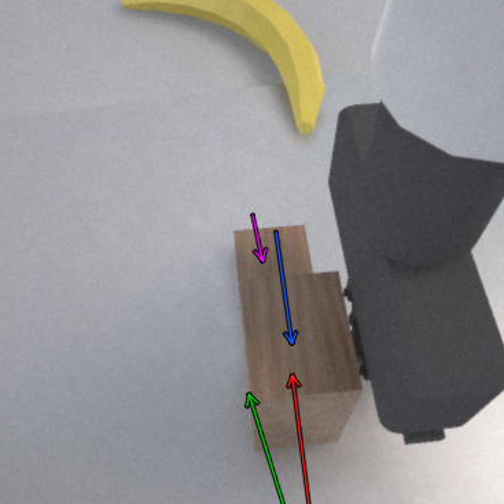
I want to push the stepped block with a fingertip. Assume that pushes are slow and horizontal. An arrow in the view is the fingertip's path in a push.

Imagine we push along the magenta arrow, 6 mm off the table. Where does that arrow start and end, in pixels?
From [252, 214] to [262, 260]

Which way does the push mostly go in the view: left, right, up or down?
down

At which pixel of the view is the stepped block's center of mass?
[289, 348]

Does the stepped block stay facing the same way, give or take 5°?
Yes
